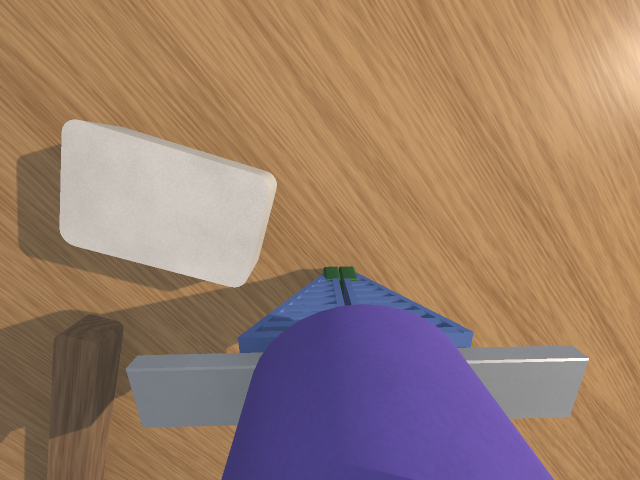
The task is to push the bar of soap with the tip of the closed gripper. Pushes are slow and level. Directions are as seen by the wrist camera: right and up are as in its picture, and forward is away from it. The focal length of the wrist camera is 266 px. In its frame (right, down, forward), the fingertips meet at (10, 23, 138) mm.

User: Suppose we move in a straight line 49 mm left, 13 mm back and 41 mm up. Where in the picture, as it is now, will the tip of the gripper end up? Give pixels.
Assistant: (236, 202)

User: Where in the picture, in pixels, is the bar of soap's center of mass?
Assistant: (176, 206)

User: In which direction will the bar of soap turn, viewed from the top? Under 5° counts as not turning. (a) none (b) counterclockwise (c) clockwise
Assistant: b
